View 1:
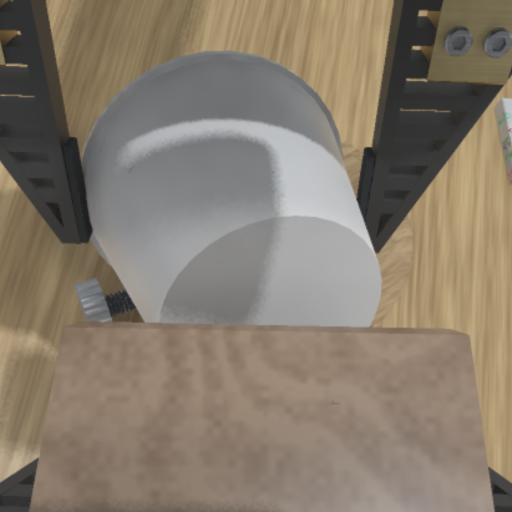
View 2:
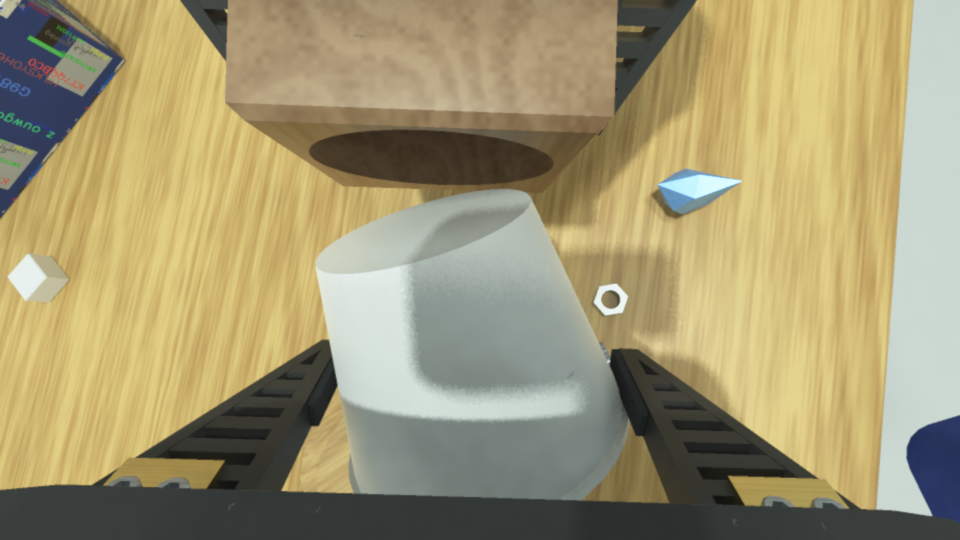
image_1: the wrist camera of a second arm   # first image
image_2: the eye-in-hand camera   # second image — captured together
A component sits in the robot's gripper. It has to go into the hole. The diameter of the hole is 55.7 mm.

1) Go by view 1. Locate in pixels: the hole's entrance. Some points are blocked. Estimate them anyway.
(265, 388)

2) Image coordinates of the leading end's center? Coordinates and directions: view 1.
(274, 317)

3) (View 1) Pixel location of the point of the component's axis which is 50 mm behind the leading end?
(220, 200)

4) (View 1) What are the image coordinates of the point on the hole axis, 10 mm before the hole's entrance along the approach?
(265, 345)

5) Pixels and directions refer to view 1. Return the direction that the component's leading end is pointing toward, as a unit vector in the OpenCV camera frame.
[0.28, 0.66, -0.70]

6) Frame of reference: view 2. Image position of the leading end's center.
(423, 225)

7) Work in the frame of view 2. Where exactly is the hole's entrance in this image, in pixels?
(434, 164)

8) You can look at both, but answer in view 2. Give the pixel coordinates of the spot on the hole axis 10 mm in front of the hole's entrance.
(432, 206)

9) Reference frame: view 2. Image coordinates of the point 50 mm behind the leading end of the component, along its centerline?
(481, 403)

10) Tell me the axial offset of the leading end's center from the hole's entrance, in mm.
15 mm

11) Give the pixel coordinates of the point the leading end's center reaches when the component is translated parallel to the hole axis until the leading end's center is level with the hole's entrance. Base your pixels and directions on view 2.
(425, 159)

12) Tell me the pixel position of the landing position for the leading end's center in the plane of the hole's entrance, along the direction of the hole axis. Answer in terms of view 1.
(273, 381)

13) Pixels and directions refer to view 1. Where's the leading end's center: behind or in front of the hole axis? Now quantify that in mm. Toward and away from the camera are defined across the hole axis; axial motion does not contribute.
In front, 4 mm

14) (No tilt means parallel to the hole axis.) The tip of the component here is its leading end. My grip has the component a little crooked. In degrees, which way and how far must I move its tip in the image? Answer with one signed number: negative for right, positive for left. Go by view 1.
17°

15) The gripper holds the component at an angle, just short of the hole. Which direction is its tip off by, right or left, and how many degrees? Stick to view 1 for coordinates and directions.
Right, 17 degrees

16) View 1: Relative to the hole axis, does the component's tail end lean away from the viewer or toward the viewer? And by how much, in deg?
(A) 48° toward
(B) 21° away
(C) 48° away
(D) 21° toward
B

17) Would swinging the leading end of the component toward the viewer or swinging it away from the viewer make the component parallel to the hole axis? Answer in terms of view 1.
Away

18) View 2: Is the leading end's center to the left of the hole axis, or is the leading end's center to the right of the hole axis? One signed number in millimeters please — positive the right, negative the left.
-2

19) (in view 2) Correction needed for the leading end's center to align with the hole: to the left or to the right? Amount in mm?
Right, 2 mm

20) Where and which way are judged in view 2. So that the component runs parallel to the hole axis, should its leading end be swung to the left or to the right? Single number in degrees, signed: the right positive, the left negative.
19

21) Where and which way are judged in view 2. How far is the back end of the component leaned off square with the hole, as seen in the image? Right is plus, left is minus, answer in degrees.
19°
